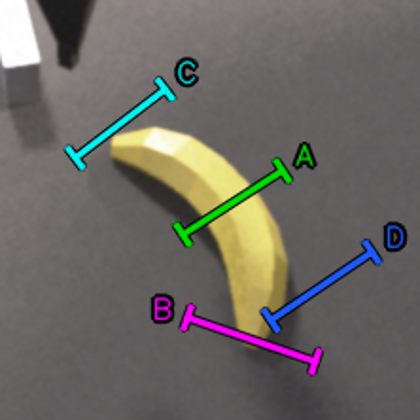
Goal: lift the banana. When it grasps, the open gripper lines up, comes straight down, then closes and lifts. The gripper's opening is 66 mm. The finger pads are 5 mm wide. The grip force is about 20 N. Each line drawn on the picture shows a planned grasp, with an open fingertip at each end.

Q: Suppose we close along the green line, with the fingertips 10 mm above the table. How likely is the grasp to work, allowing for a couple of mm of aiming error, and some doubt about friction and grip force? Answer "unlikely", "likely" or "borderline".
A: likely
